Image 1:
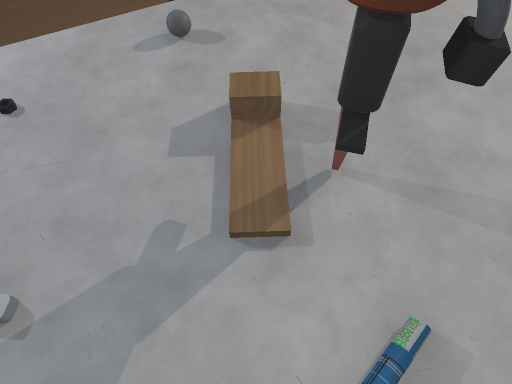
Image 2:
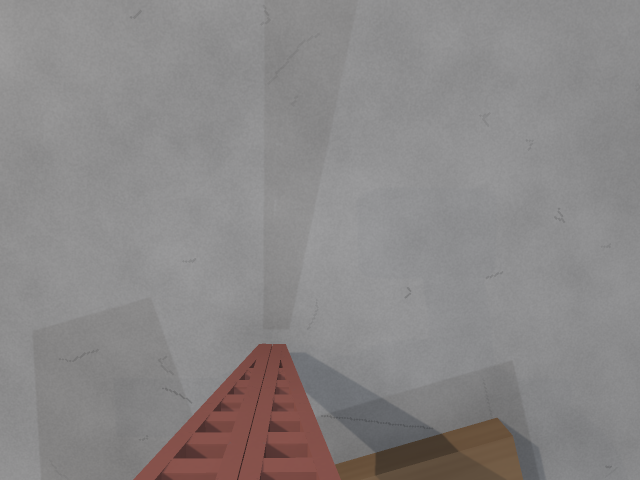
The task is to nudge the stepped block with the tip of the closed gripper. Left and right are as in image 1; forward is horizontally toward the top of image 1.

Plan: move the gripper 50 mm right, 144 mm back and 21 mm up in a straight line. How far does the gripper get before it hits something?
All the way
